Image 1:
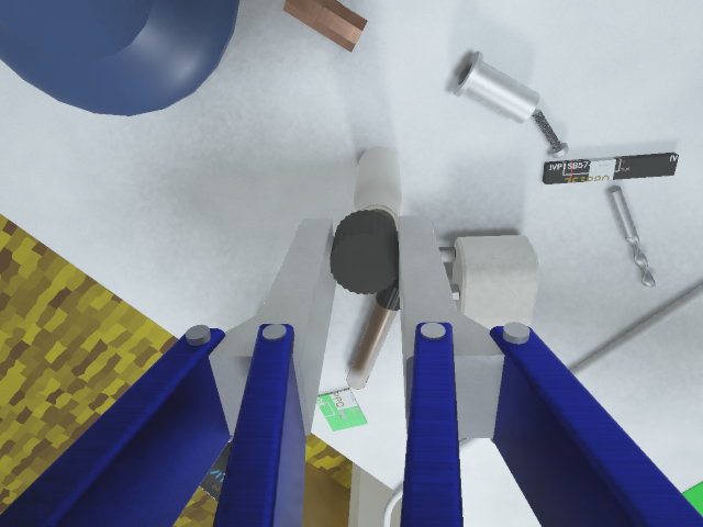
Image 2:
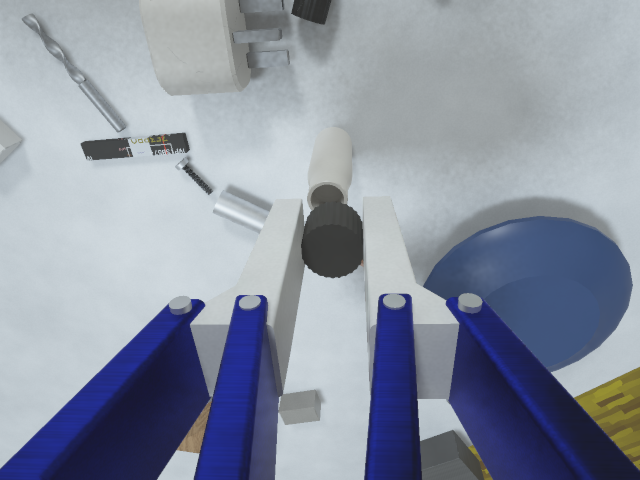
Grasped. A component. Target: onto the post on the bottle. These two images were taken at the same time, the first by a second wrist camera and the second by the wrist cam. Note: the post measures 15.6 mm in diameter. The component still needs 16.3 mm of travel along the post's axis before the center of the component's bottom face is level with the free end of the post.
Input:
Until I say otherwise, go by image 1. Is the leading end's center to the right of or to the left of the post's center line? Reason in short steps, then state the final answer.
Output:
Leading end at (366, 239), post at (376, 225)
Gap along the axis ≈ 16.3 mm
Pushed straight on, it lands at (368, 217)
Its miss has a component of 9.1 px left
Scale that way ≈ 2.89 px/mm
Offset = 9.1 / 2.89 = 3.1 mm
So: Left
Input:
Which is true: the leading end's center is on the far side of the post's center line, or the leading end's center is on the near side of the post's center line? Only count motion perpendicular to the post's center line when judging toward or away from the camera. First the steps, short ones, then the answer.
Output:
Image 1: leading end at (366, 239), post at (376, 225)
Image 2: leading end at (333, 227), post at (327, 200)
Let g be the gap along the axis, d the offset away from image 1's camera, and s the offset to the right in image 1
s ≈ -3.2 mm
In image 1 it looks 4.3 mm out along the axis: 0.42 g + 0.91 d + 0.02 s = 4.3
In image 2 it looks 9.4 mm out along the axis: 0.43 g - 0.9 d + 0.06 s = 9.4
Solving: g = 16.5 mm, d = -2.8 mm
So: Near side
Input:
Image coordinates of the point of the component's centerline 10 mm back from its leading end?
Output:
(365, 254)
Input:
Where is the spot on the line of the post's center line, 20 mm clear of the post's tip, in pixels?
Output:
(376, 253)
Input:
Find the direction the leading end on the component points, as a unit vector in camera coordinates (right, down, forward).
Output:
[0.06, -0.50, 0.86]
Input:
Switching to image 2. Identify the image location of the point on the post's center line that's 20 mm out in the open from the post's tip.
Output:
(324, 225)
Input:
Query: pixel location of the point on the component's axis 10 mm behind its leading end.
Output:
(332, 242)
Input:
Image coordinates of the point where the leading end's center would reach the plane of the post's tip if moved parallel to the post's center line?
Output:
(335, 207)
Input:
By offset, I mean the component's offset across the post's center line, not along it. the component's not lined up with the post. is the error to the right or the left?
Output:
to the right
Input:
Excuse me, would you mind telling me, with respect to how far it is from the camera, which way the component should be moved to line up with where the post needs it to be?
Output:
Nearer the camera
